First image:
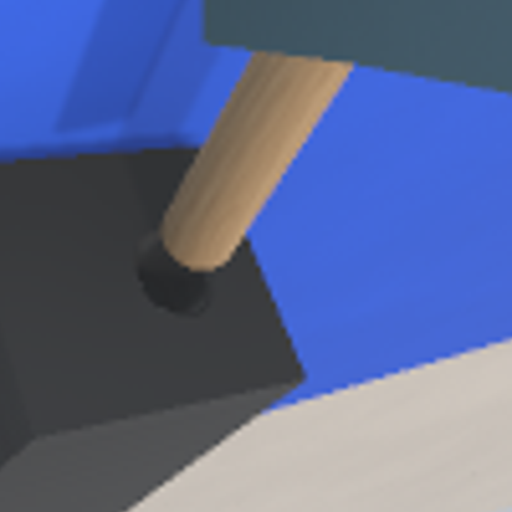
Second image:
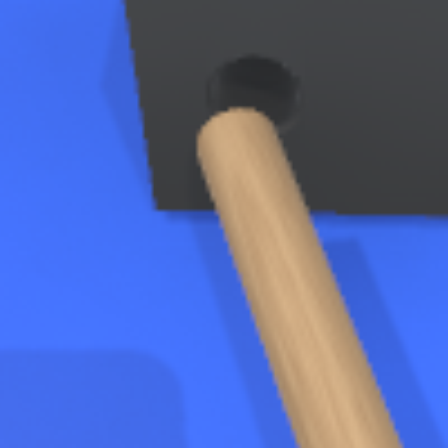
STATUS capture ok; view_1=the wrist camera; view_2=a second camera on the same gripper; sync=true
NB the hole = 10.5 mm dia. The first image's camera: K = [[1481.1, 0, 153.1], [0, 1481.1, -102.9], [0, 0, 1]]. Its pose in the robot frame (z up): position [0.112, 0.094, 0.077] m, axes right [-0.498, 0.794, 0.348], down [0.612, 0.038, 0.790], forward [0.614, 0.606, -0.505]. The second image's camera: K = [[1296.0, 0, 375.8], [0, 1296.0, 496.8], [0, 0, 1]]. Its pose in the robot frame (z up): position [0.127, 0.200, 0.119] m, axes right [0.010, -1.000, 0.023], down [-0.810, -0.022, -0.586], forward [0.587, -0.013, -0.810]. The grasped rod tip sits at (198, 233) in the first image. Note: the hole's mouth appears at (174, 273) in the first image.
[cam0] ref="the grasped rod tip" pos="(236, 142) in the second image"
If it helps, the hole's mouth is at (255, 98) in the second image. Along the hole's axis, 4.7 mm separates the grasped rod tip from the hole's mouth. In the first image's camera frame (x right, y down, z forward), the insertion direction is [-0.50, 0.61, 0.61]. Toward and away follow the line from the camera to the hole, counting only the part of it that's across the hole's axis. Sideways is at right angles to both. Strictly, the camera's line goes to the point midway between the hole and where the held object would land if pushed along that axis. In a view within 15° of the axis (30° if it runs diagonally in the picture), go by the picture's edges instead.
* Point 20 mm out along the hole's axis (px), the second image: (244, 210)
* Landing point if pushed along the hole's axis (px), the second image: (239, 117)
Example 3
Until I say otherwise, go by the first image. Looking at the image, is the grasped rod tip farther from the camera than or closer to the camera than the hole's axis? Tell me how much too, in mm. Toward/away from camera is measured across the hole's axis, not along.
Farther, 3.3 mm
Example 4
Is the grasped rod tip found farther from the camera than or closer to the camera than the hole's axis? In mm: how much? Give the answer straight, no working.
Farther, 3.3 mm
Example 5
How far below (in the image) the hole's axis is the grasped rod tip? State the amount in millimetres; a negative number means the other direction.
-1.7
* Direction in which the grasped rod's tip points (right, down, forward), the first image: [-0.23, 0.60, 0.77]
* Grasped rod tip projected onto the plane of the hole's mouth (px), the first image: (180, 250)
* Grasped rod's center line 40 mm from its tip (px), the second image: (326, 386)
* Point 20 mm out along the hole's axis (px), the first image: (259, 198)
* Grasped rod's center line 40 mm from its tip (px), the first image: (292, 76)
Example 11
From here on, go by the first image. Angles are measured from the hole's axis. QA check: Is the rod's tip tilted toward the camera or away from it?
The tip is tilted 15.9° away from the camera.
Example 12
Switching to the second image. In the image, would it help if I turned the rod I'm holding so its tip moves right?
Yes
